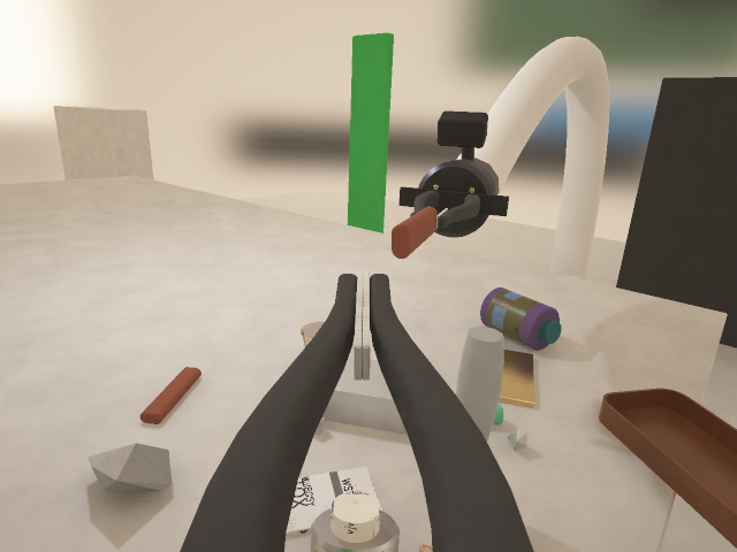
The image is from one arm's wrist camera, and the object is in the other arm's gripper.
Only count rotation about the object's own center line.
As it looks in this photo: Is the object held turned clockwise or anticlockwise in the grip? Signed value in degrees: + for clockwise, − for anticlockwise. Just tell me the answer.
-5
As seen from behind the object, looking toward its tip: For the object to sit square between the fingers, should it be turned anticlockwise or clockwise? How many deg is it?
5° anticlockwise
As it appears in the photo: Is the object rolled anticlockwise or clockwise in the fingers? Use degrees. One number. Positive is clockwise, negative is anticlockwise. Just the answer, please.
-5
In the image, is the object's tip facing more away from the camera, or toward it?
toward
